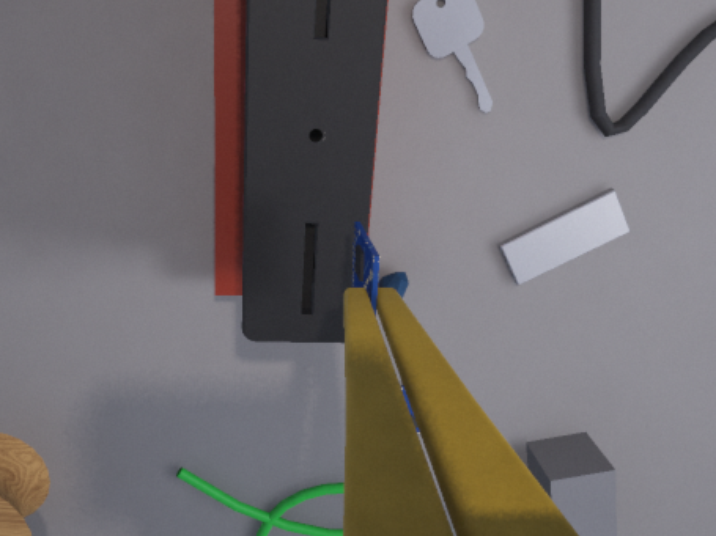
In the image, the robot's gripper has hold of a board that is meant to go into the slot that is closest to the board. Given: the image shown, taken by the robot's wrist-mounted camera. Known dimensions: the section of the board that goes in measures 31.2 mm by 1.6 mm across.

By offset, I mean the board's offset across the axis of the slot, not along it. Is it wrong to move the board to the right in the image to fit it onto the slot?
Yes
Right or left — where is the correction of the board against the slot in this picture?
Left
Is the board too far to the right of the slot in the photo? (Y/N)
Y
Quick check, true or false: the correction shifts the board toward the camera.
False
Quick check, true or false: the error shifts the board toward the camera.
True
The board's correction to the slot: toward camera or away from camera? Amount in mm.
Away from camera, 3.2 mm.
